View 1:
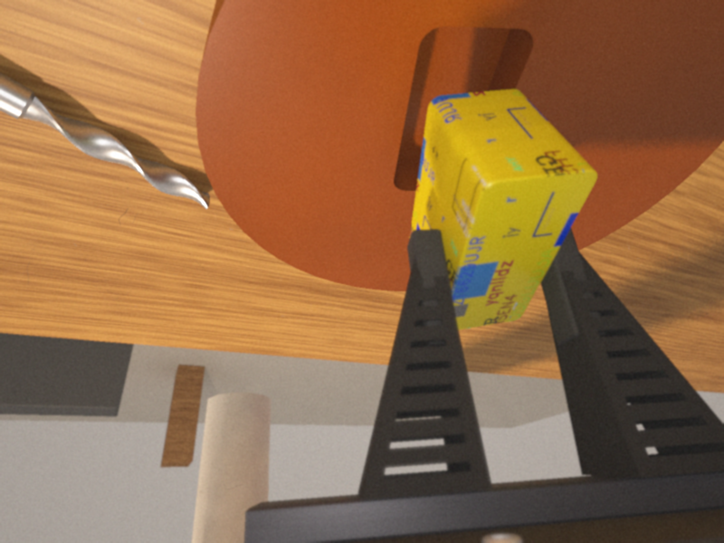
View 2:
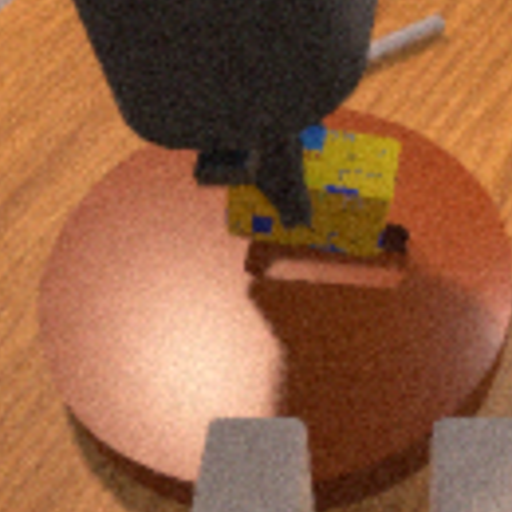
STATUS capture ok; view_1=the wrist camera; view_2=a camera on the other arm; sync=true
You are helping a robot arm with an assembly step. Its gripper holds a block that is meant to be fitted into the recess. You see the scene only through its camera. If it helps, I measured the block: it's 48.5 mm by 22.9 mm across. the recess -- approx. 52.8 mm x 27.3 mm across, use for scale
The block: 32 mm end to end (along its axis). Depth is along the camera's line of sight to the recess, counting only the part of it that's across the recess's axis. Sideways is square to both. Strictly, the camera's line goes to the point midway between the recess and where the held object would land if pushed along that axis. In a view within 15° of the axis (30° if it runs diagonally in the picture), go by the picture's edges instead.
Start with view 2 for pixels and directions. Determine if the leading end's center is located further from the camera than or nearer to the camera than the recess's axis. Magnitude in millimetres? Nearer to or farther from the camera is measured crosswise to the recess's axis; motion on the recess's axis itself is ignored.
1 mm further

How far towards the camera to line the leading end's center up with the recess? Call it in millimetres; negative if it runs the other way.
1

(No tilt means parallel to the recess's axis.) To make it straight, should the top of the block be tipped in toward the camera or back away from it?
It should be tipped 9 degrees back away from the camera.

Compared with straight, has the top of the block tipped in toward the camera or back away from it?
It has tipped 9 degrees in toward the camera.

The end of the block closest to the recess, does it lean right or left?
It leans left.

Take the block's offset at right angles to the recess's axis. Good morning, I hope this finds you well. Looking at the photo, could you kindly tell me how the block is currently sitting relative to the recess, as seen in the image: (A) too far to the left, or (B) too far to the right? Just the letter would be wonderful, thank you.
A

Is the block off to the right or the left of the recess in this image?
The left

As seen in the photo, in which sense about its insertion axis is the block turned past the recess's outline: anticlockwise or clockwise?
anticlockwise

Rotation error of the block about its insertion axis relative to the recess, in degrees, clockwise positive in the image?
-2
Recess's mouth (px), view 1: (452, 125)
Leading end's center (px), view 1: (457, 179)
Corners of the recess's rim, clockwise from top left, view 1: (422, 25), (540, 29), (471, 190), (391, 190)
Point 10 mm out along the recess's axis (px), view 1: (459, 150)
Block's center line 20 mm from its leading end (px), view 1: (486, 230)
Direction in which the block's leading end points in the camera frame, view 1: [-0.19, -0.75, 0.64]
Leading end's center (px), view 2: (306, 217)
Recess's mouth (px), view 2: (326, 249)
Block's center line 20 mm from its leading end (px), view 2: (311, 180)
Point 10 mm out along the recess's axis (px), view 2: (324, 229)
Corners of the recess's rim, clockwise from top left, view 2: (257, 212), (410, 225), (401, 289), (240, 274)
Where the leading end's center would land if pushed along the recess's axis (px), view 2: (310, 247)
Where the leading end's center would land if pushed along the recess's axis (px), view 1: (447, 140)

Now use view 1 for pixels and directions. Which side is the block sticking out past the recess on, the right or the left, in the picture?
left

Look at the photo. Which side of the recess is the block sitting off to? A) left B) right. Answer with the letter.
A

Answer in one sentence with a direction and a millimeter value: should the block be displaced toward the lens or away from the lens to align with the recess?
It should be displaced 5 mm toward the lens.

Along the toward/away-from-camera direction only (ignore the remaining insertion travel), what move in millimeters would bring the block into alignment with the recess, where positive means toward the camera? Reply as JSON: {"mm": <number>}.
{"mm": 5}
